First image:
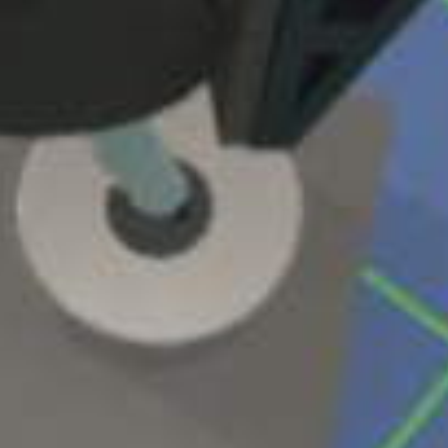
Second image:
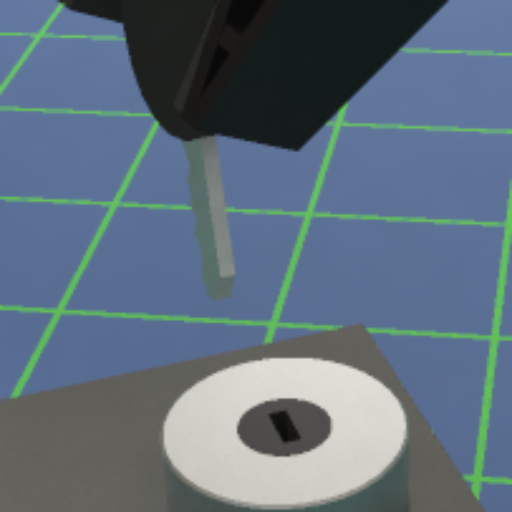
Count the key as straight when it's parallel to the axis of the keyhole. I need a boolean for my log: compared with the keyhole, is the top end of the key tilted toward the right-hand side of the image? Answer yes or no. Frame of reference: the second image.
no
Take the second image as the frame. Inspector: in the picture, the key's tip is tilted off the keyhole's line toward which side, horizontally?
Right
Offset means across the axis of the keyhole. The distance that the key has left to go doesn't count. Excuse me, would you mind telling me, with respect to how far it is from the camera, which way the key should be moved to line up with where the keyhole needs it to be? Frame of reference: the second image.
Farther from the camera
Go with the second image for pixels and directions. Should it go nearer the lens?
No
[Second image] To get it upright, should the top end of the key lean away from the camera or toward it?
toward
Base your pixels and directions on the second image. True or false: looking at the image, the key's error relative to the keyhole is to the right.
False
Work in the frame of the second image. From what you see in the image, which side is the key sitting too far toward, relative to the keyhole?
The left
